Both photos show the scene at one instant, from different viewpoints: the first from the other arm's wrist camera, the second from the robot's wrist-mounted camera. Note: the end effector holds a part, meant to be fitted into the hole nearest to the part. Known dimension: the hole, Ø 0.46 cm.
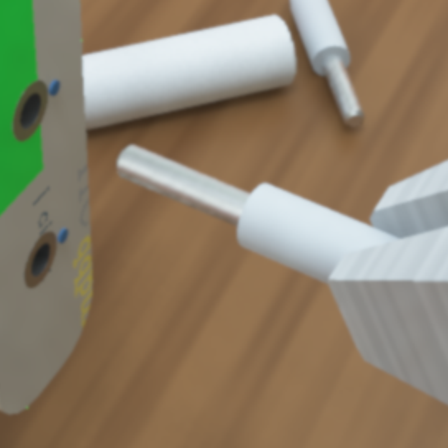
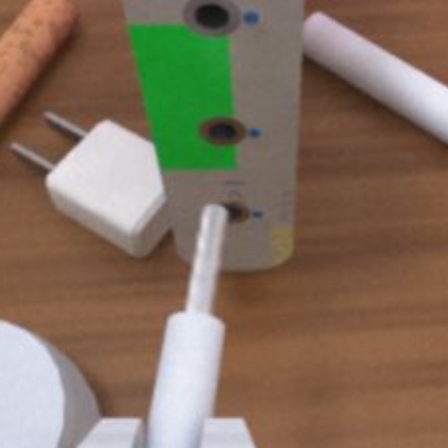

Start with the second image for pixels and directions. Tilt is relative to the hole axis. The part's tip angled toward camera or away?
away
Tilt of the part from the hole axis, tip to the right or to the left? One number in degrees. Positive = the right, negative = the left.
5
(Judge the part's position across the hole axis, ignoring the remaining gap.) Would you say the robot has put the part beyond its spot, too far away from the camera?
Yes
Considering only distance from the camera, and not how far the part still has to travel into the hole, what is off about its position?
It is too far from the camera
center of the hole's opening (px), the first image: (30, 110)
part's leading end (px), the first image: (123, 159)
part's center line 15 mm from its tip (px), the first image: (232, 205)
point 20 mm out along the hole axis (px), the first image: (176, 165)
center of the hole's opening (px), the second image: (222, 131)
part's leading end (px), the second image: (215, 209)
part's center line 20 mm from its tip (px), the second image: (193, 339)
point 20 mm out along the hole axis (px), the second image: (215, 244)
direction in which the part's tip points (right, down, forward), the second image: [0.09, -0.75, 0.66]
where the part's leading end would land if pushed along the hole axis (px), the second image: (219, 137)
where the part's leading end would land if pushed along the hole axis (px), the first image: (28, 123)
